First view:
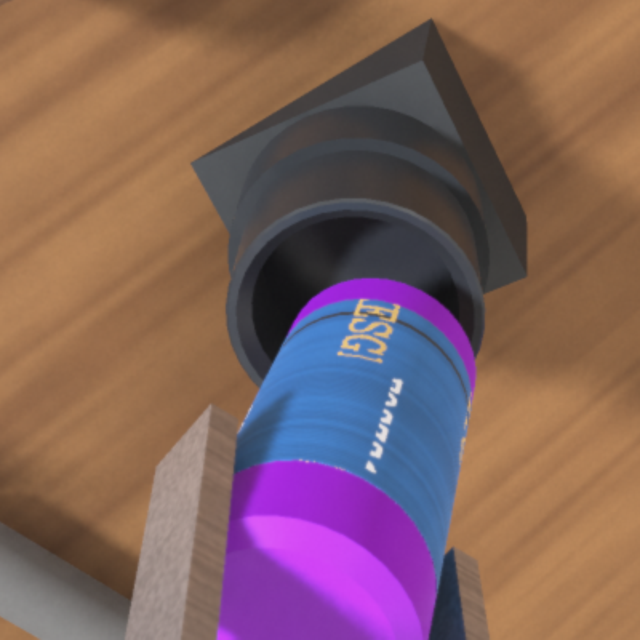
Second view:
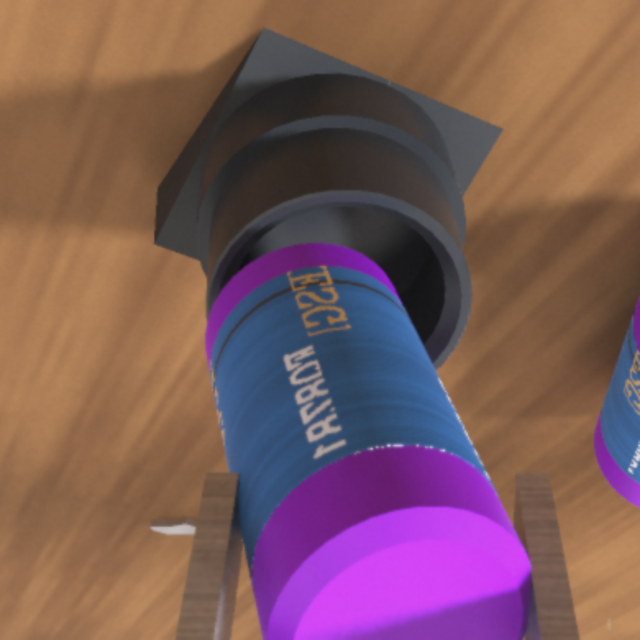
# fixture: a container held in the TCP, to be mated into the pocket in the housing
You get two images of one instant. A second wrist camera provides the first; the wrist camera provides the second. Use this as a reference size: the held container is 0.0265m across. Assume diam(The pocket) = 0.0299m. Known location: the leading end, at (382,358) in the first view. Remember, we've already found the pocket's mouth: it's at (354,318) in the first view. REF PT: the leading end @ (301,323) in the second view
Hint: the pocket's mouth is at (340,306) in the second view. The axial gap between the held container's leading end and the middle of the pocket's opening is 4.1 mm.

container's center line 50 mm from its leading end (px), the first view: (296,611)
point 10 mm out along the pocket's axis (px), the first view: (352,356)
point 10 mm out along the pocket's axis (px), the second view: (345,352)
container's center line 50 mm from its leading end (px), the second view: (396,598)
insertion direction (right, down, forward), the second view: [-0.09, -0.41, 0.91]
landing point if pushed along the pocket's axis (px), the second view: (300,305)
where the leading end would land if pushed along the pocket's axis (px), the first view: (382,343)

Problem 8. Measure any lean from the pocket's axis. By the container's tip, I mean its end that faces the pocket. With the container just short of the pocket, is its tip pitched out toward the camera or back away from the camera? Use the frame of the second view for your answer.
Back away from the camera

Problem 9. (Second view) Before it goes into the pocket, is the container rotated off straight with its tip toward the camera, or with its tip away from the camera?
It's rotated with its tip away from the camera.

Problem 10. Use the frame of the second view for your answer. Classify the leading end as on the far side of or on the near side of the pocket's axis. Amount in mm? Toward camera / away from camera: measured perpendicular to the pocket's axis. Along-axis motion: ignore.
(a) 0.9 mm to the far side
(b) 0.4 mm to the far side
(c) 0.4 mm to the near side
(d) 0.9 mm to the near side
d

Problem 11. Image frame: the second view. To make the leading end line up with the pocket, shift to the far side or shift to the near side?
far side

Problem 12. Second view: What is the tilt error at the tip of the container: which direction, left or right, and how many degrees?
Left, 9°

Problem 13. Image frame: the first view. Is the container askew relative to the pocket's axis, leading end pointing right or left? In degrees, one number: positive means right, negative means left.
10

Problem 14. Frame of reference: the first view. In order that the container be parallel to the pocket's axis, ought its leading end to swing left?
yes

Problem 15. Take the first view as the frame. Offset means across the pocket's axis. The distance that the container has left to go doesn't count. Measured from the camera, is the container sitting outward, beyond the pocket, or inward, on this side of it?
Outward

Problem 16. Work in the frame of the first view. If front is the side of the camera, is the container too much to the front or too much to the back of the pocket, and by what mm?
Too much to the back, 3.7 mm.
